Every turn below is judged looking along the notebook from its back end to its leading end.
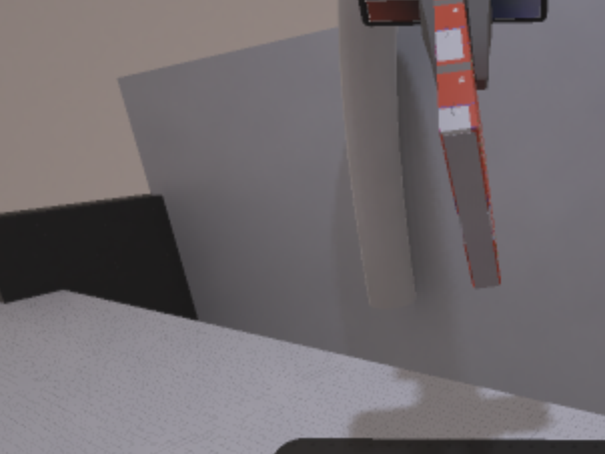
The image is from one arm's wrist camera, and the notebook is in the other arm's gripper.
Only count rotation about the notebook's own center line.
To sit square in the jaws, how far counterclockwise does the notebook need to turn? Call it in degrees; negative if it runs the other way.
6

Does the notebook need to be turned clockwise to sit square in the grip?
no
